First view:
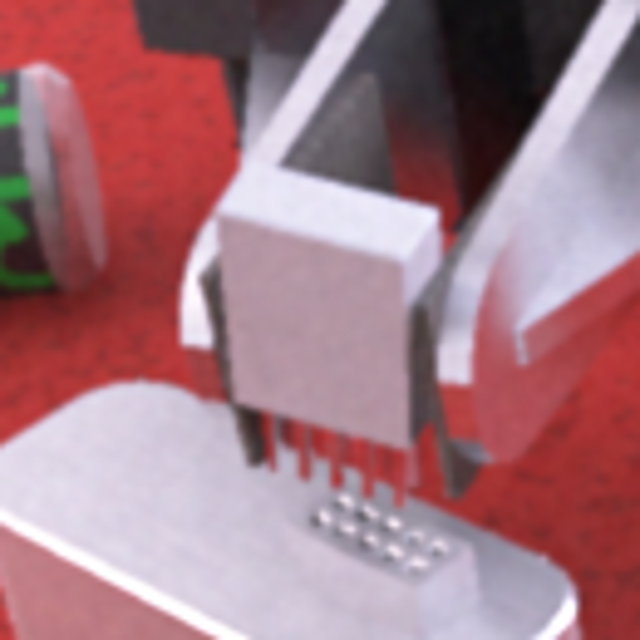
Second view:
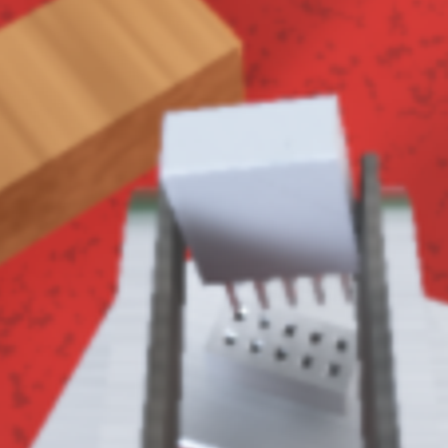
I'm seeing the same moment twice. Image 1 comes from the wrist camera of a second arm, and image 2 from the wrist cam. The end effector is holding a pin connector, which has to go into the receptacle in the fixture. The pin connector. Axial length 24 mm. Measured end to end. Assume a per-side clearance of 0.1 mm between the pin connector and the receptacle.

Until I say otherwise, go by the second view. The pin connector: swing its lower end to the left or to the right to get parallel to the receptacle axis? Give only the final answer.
left
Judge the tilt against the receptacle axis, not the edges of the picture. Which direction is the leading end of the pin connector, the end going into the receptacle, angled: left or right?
right
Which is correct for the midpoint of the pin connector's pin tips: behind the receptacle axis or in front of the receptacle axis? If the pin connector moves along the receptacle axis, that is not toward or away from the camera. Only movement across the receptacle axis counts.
behind
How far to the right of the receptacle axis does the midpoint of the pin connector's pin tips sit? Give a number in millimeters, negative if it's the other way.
0.9
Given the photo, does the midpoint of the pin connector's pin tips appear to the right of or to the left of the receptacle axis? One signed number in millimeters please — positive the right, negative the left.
0.9
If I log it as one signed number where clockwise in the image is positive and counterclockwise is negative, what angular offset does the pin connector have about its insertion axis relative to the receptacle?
-19°
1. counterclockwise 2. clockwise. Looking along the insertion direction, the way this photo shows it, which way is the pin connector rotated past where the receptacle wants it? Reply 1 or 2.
1
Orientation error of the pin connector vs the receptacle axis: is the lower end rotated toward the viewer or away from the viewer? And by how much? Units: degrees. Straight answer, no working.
toward, 4°
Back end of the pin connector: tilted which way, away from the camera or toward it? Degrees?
Away from the camera, 4°
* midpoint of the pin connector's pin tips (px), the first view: [344, 475]
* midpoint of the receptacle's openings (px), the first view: [377, 534]
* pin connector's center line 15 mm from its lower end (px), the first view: [333, 314]
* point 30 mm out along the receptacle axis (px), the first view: [318, 183]
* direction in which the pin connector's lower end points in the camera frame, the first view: [-0.06, 0.64, 0.77]
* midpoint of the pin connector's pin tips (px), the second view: [293, 291]
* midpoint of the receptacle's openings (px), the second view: [284, 341]
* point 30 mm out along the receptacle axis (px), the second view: [278, 172]
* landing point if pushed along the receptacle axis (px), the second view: [294, 323]
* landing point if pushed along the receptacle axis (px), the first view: [356, 546]
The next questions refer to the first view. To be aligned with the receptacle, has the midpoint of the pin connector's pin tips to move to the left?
no
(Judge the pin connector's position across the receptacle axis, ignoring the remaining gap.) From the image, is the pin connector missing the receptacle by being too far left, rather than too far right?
Yes
